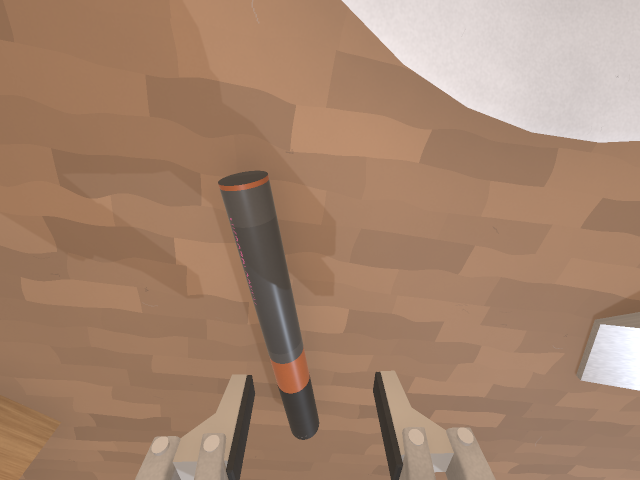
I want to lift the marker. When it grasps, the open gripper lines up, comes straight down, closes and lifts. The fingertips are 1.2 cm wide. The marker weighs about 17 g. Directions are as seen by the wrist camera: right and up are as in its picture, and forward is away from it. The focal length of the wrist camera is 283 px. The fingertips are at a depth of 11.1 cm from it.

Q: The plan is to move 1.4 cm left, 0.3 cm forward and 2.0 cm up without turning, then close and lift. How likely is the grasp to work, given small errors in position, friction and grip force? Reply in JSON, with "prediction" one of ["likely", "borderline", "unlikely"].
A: {"prediction": "unlikely"}

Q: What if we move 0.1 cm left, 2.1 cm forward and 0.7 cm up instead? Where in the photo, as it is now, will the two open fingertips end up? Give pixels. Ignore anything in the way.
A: [262, 346] and [362, 344]

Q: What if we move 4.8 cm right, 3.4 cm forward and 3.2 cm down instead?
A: [362, 411] and [453, 408]
